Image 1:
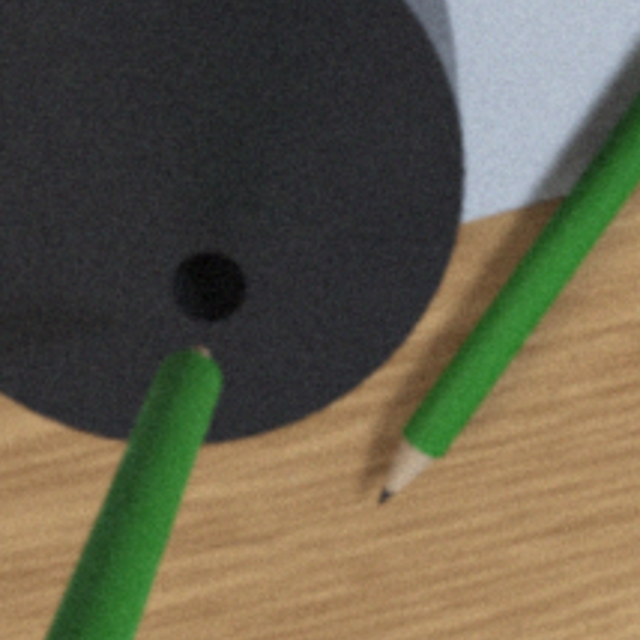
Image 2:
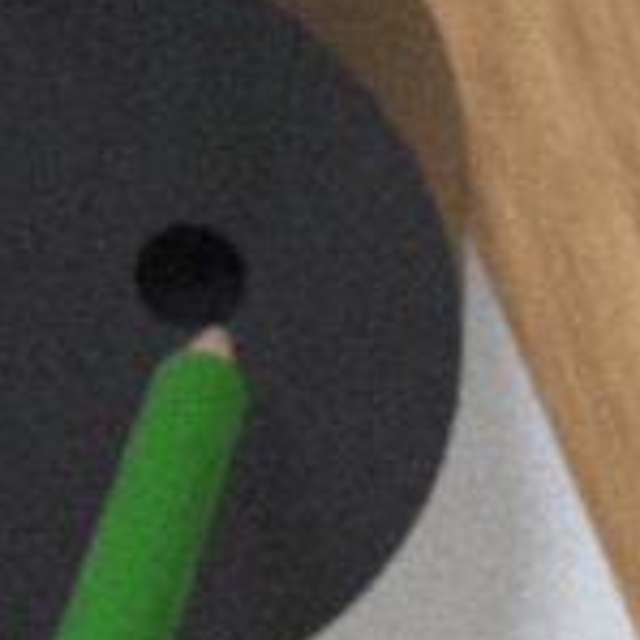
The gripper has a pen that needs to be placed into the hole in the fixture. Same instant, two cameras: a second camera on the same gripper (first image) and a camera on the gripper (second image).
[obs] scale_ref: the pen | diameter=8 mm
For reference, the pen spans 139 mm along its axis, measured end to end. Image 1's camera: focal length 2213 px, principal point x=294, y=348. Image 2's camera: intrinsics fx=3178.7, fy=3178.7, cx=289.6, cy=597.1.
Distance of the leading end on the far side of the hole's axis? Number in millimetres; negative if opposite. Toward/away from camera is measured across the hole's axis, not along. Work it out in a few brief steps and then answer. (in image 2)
Image 2: leading end at x=221, y=324, hole at x=190, y=276
Image 1: leading end at x=202, y=346, hole at x=209, y=287
Let g be the gap along the axis, d the offset away from image 2's camera, and s the offset to the right in image 2
s ≈ 3.6 mm
In image 2 it looks 3.4 mm out along the axis: 0.39 g + 0.92 d - 0.01 s = 3.4
In image 1 it looks 7.8 mm out along the axis: 0.38 g - 0.09 d + 0.92 s = 7.8
Solving: g = 11.5 mm, d = -1.2 mm
Answer: -1.2
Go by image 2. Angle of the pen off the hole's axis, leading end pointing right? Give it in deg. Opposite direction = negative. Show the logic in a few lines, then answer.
Leading end at x=221, y=324
50 mm back along its center line: x=121, y=620
If it were straight, that would be at x=169, y=592
The difference has a component of 41.3 px left
At about 13.64 px/mm, that's 41.3 / 13.64 = 3.0 mm
Its rear end leans asin(3.0 / 50) = 3° that way, so its leading end points right
Answer: 3
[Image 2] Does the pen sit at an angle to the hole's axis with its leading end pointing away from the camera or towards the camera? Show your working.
If it were straight, the pen would be seen about 23° from end-on
It's seen about 27° from end-on
Its rear end leans 27 - 23 = 4° away from the camera, so its leading end points towards the camera
Answer: towards
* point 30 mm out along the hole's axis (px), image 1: x=190, y=379
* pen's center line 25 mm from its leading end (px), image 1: x=176, y=414
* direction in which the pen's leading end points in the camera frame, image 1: [0.09, -0.33, 0.94]
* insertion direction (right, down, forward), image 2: [0.06, -0.47, 0.88]
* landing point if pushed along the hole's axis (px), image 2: x=231, y=274
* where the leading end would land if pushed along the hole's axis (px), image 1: x=209, y=312
